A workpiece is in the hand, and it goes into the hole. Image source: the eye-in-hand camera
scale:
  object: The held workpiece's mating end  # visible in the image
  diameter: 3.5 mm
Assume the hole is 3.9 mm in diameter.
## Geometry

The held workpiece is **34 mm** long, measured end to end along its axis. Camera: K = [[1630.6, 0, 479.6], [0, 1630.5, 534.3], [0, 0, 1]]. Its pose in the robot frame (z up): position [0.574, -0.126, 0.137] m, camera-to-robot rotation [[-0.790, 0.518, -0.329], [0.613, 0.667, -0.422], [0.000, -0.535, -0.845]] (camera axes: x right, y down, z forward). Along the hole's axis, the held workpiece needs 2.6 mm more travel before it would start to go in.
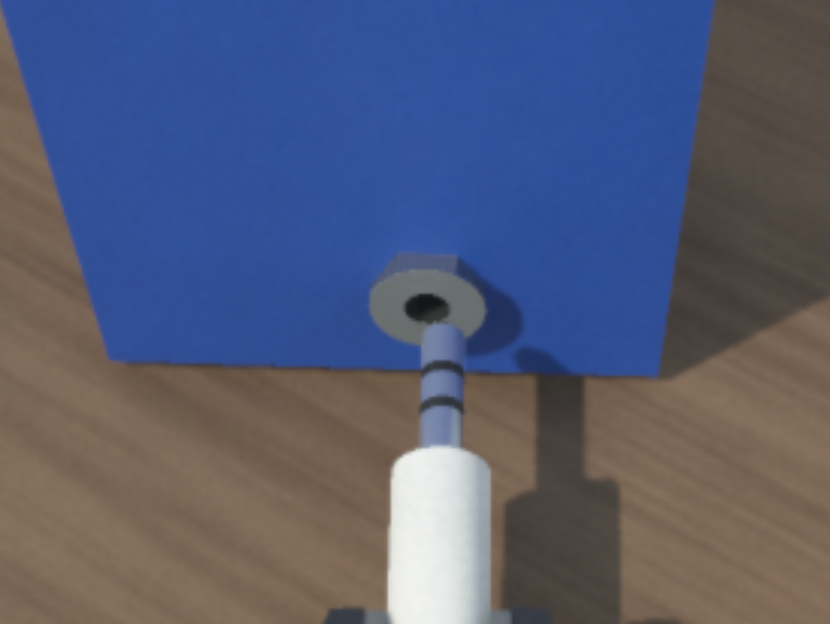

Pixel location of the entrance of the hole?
(427, 308)
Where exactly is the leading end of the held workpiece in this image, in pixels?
(443, 332)
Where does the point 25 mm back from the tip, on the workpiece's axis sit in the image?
(439, 598)
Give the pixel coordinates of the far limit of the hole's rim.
(426, 323)
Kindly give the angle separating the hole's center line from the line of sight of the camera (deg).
50 deg
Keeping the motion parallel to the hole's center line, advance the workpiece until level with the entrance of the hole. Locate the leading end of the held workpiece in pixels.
(444, 307)
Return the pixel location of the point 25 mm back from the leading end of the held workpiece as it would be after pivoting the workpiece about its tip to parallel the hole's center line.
(427, 593)
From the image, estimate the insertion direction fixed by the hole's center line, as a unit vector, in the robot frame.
[-0.64, -0.77, 0.00]
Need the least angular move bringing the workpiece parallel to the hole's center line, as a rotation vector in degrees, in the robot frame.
[1, -1, -2]
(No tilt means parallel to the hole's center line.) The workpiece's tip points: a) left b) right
a
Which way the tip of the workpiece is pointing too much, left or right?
It points too much to the left.
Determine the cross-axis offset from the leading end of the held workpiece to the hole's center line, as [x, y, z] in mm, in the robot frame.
[1.1, -0.9, -0.2]
